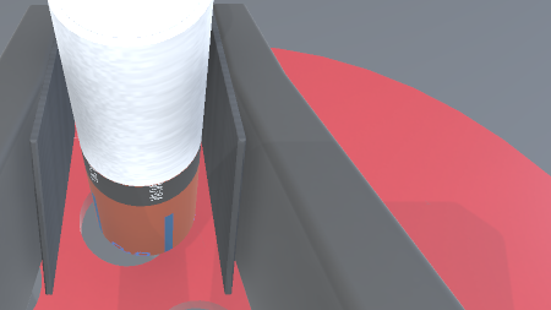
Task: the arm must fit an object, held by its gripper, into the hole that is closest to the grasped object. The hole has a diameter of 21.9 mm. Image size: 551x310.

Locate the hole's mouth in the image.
(127, 218)
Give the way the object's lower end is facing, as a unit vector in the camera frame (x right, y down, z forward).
[0.05, 0.56, 0.83]
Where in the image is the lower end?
(145, 208)
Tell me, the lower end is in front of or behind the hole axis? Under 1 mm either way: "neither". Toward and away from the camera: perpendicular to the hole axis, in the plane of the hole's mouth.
In front
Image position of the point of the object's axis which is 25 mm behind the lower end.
(141, 151)
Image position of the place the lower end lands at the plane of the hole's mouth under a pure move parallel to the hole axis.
(145, 227)
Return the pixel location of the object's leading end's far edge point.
(143, 164)
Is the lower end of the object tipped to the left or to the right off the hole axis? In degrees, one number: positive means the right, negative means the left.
+1
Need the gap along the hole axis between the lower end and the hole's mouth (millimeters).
10.4
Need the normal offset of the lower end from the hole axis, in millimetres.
4.6
